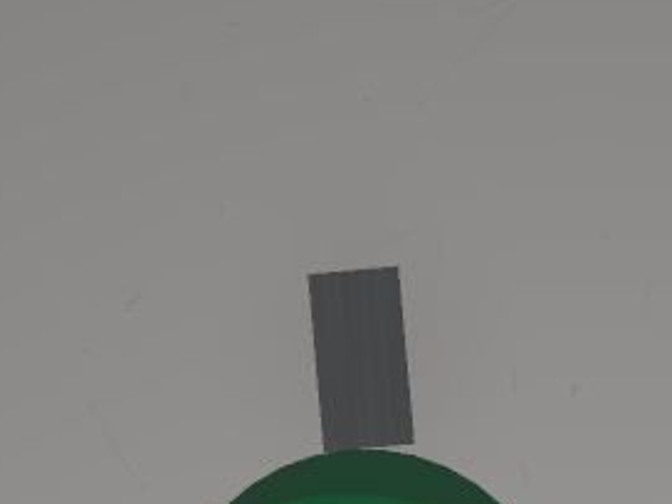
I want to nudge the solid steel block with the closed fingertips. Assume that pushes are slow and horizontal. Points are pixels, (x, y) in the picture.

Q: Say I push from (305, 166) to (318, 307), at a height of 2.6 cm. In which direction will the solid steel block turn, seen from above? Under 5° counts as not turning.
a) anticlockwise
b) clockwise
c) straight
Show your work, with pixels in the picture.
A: In the picture, it goes mostly down.
The center of mass is at (363, 358).
The push's line passes left of the center of mass.
Pushing down, left of the center of mass, turns it counterclockwise.
Answer: a
